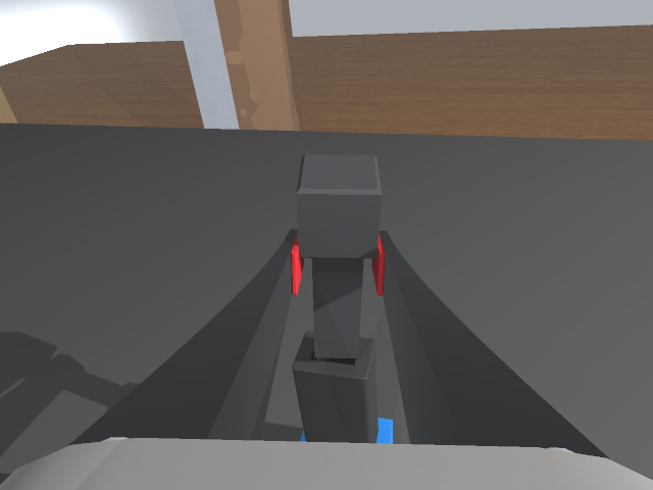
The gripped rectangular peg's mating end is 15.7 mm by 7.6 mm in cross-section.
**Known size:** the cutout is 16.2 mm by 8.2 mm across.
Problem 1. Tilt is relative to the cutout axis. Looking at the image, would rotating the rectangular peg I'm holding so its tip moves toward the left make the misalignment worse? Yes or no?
Yes

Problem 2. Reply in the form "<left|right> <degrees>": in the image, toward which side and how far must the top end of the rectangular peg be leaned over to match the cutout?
left 5

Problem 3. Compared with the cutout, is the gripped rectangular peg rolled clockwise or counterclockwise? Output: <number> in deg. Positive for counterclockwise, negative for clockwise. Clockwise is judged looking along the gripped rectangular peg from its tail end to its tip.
12

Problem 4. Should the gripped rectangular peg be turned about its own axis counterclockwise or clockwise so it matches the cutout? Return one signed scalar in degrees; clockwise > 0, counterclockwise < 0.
12

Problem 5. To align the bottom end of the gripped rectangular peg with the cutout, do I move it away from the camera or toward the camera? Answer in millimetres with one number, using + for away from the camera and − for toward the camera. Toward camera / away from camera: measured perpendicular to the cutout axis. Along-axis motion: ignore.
2.8

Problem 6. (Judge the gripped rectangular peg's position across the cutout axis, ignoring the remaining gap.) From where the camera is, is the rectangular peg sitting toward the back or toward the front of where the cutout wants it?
front

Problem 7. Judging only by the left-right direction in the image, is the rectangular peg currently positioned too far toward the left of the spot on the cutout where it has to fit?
No

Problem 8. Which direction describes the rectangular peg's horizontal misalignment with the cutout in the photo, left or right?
Right

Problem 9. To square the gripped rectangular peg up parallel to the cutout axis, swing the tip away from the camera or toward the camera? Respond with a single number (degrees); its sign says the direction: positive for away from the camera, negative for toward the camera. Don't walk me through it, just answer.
-2

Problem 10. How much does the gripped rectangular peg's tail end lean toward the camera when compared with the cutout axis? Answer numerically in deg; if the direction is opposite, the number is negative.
2
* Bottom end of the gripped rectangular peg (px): [336, 349]
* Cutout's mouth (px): [334, 352]
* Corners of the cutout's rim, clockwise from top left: [316, 342], [357, 347], [353, 364], [310, 358]
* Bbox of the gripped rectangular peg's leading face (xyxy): [314, 341, 358, 358]
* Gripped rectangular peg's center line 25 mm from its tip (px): [337, 299]
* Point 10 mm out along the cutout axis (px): [332, 333]
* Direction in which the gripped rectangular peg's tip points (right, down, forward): [0.00, 0.80, 0.60]
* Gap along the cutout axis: 4.4 mm
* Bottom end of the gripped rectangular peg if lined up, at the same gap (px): [333, 344]
